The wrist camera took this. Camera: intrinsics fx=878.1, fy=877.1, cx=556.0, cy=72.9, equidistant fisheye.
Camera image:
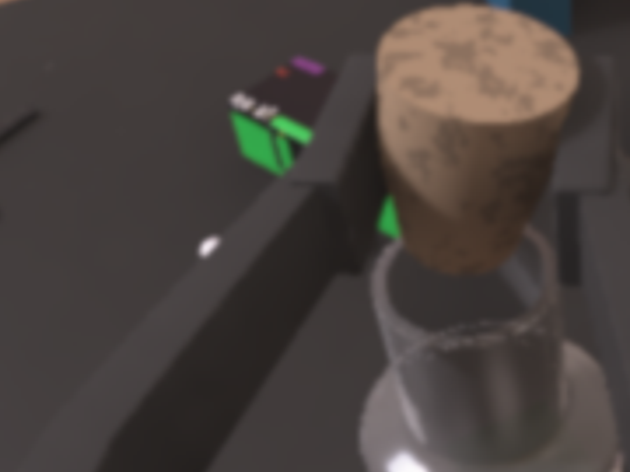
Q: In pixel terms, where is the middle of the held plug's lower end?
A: [459, 228]

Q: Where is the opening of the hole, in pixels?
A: [465, 274]

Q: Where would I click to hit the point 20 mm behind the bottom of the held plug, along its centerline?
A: [468, 149]

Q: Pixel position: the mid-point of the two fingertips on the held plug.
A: [484, 102]

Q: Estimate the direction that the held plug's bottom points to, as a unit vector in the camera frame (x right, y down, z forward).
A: [-0.15, 0.81, 0.57]

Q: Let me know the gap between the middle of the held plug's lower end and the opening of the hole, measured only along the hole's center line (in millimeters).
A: 7.4

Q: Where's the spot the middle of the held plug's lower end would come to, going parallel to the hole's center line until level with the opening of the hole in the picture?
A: [463, 256]

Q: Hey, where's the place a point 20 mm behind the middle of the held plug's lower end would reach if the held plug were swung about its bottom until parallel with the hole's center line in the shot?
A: [447, 145]

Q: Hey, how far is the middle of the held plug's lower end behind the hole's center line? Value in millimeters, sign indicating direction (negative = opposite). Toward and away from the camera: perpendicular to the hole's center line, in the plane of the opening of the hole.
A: 5.0

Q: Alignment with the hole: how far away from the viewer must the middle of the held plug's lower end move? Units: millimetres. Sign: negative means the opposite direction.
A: -5.0

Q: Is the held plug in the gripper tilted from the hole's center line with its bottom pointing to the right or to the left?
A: left

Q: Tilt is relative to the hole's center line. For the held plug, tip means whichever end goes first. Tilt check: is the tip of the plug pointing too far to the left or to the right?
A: left

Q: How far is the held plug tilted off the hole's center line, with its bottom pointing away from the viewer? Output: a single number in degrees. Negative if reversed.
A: 4
